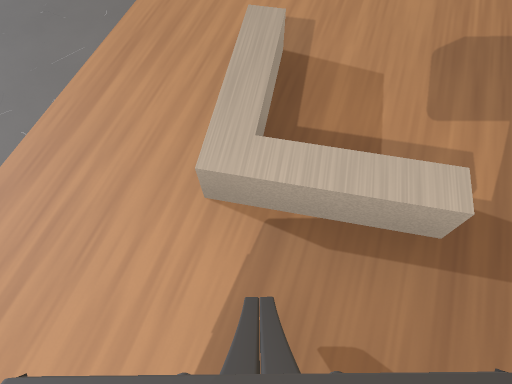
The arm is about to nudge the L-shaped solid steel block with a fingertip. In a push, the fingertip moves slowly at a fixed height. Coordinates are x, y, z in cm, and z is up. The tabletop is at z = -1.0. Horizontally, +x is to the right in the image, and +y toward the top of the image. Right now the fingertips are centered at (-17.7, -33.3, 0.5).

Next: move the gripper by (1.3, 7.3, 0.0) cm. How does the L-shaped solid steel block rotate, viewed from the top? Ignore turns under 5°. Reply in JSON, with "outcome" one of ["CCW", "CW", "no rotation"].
{"outcome": "no rotation"}
